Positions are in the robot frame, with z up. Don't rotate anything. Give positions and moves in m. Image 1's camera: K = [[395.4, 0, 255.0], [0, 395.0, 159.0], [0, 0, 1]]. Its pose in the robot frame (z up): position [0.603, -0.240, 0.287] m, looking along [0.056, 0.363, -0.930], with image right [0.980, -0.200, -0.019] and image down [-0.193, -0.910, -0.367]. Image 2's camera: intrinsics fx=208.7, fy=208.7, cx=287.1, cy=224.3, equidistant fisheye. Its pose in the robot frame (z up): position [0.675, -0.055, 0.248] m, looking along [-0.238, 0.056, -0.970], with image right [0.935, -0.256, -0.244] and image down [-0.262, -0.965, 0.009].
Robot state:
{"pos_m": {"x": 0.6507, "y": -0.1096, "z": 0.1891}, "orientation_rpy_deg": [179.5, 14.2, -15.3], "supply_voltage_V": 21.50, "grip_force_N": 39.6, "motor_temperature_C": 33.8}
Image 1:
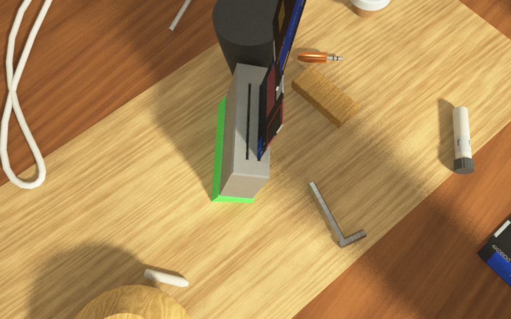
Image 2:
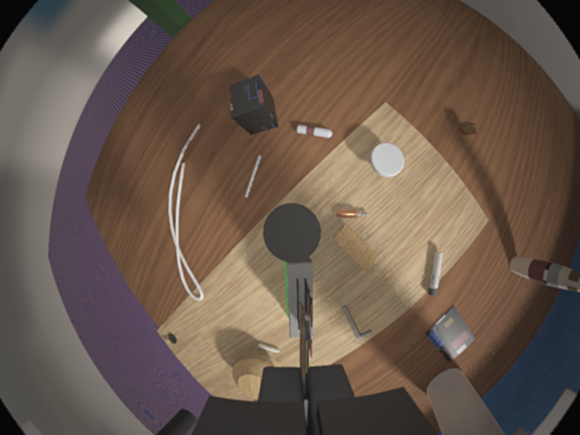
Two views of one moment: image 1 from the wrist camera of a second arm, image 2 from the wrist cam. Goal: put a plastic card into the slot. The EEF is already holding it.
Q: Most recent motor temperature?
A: 33.8 C

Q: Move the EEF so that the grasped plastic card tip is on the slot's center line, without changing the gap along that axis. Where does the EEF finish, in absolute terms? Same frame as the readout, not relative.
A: {"x": 0.6521, "y": -0.1117, "z": 0.1886}

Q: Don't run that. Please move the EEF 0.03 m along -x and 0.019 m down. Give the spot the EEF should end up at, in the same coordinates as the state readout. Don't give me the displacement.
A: {"x": 0.6207, "y": -0.1096, "z": 0.1701}
